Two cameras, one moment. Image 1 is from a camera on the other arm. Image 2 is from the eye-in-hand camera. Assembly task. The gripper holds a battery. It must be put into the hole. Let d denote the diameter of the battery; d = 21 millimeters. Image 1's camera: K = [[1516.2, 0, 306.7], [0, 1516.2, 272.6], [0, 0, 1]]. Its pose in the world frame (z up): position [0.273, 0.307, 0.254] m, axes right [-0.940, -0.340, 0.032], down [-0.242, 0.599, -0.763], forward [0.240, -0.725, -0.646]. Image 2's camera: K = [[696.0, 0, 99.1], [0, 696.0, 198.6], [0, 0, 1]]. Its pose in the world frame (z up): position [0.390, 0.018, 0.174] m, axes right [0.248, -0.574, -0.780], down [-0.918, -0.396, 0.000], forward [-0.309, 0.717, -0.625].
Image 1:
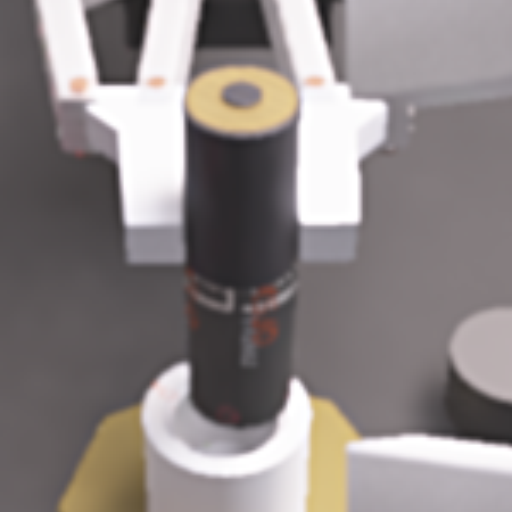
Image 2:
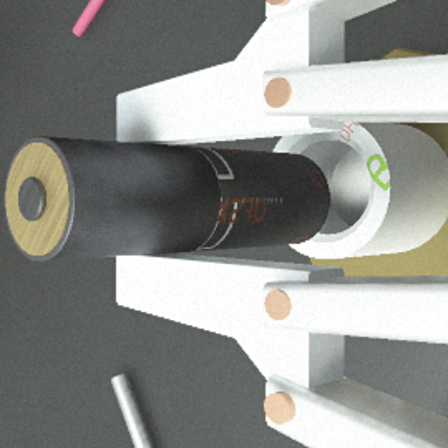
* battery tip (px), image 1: x=240, y=392
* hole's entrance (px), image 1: x=226, y=412
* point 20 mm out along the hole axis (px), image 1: x=225, y=340
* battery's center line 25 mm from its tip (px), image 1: x=240, y=298
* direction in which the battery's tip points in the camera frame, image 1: [-0.03, 0.76, 0.65]
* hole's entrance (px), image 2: x=322, y=187
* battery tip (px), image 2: x=290, y=199
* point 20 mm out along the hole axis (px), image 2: x=268, y=186
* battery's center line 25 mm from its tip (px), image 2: x=217, y=199
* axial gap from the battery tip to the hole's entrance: 8 mm
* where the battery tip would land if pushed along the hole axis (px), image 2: x=311, y=199
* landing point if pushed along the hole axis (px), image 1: x=240, y=421
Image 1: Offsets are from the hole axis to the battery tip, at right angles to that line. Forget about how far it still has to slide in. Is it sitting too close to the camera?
Yes
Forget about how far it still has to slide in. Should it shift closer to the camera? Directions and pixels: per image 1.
No
